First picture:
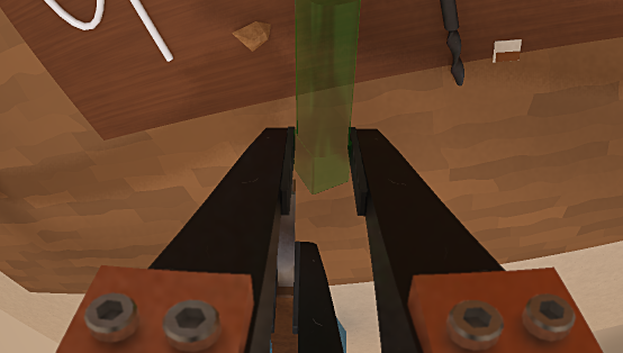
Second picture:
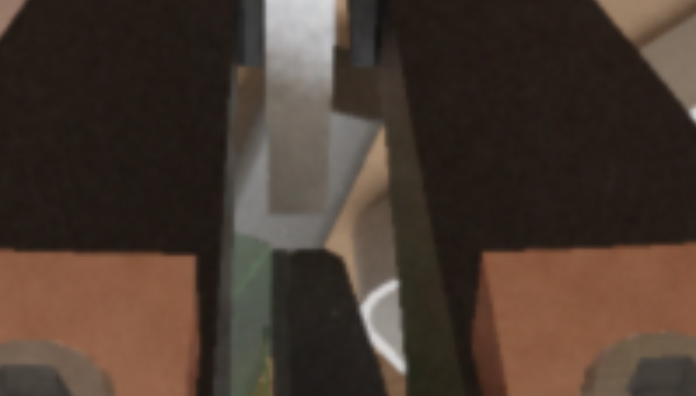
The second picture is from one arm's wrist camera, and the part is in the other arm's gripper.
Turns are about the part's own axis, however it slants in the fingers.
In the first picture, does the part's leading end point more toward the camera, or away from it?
away

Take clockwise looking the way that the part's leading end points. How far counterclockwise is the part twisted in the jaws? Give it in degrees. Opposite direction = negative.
28

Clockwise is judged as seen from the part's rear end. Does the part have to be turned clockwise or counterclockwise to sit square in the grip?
clockwise

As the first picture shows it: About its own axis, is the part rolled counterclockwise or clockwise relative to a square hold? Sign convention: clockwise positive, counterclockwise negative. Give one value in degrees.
-28
